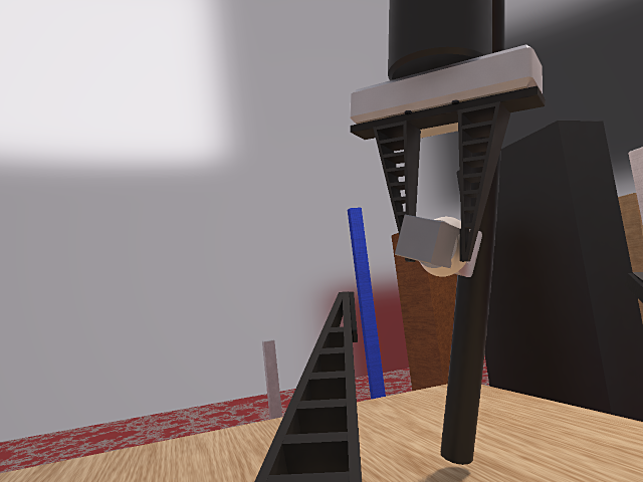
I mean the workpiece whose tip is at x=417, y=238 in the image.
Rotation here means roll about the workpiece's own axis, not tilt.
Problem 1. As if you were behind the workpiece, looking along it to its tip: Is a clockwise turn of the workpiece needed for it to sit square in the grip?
Yes
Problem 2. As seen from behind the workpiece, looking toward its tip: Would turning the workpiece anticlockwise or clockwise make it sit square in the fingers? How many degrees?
14° clockwise
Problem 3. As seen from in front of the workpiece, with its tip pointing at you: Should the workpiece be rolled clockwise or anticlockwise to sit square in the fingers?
Anticlockwise
